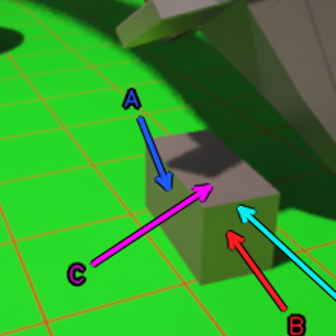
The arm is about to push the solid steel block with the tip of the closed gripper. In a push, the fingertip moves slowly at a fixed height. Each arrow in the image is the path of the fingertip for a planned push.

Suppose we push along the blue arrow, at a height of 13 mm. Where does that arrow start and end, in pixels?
From (140, 118) to (168, 187)

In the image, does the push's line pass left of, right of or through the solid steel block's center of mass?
Left of it

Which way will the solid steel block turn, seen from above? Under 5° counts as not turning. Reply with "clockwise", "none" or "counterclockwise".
counterclockwise
